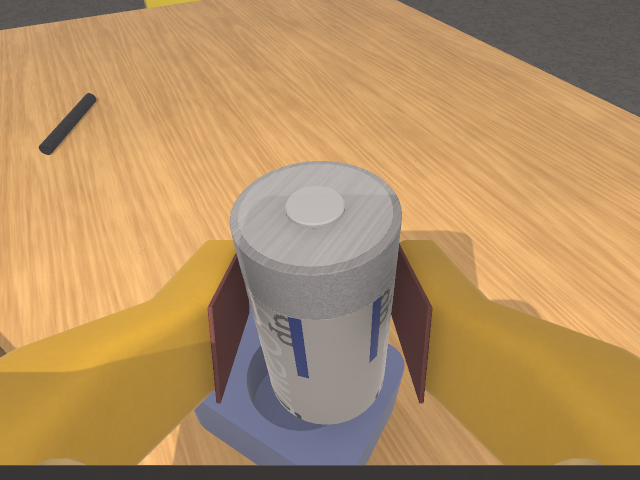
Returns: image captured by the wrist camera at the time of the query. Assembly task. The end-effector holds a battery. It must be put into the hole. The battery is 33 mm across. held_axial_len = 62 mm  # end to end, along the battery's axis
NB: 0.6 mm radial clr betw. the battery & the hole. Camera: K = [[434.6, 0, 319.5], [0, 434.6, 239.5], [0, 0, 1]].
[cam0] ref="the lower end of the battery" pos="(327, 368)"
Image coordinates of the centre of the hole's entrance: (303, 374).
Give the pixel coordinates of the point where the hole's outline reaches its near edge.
(302, 430)
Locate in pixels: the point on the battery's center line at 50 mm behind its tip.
(318, 248)
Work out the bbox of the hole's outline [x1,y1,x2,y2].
[246, 327, 358, 430]
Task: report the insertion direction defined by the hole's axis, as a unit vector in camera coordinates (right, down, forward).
[0.00, 0.71, 0.71]
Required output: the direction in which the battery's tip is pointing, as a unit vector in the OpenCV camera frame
[0.05, 0.71, 0.70]
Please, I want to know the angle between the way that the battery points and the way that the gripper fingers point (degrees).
64 degrees
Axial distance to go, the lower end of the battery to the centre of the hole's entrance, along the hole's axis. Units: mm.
6.9 mm
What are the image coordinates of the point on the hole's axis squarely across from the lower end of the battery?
(302, 362)
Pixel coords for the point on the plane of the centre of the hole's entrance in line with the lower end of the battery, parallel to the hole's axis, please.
(326, 379)
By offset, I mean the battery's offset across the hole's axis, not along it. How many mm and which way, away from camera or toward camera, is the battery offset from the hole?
2.0 mm toward the camera.
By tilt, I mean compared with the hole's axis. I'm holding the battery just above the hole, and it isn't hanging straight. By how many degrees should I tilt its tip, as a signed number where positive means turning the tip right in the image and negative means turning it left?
-3°
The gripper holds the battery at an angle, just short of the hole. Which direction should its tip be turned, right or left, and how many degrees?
Left, 3 degrees
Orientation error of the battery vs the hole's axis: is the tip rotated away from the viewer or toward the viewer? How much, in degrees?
0 degrees
